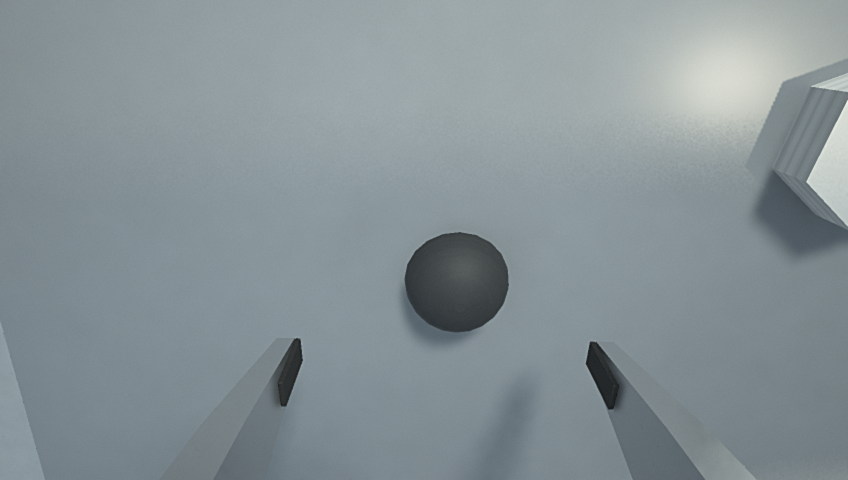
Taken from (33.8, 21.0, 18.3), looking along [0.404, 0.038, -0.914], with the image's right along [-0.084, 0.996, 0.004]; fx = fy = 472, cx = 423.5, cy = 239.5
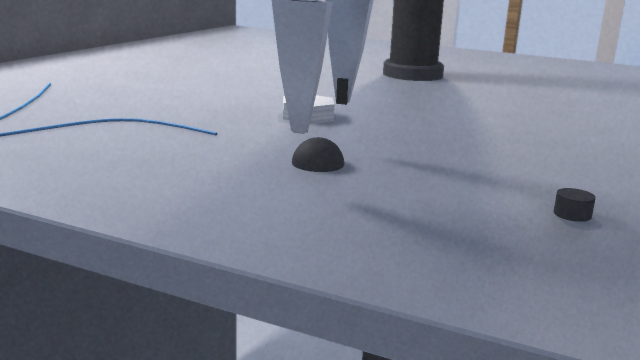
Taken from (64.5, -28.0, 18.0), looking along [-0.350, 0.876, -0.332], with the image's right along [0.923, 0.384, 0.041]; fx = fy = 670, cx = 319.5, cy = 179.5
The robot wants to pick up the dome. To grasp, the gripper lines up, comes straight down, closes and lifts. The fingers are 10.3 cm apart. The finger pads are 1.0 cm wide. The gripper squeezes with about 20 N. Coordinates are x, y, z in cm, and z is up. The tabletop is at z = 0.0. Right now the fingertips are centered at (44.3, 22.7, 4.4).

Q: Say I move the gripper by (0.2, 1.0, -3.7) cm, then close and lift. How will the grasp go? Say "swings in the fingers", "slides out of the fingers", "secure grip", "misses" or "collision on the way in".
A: secure grip

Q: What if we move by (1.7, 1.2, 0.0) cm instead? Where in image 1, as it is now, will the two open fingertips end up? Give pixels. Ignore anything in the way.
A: (335, 388) and (608, 391)

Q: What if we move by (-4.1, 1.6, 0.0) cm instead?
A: (348, 250) and (662, 254)
